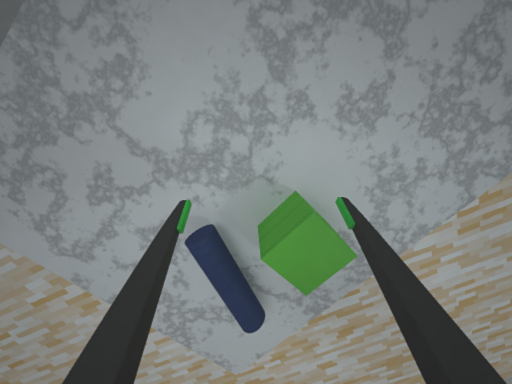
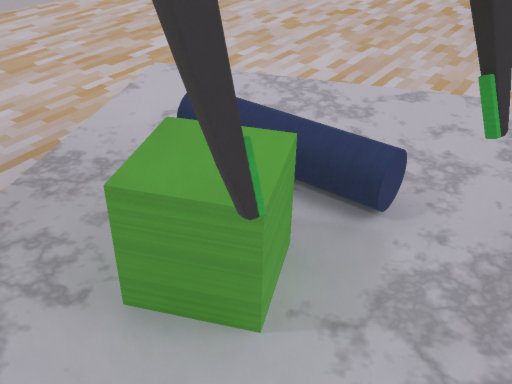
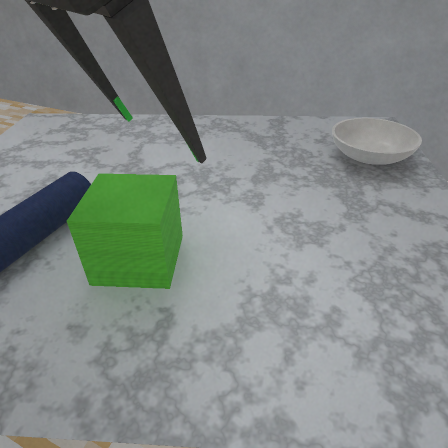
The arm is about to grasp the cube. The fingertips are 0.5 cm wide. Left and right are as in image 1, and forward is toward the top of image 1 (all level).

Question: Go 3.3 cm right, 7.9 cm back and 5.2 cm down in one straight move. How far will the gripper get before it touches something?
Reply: About 3.9 cm
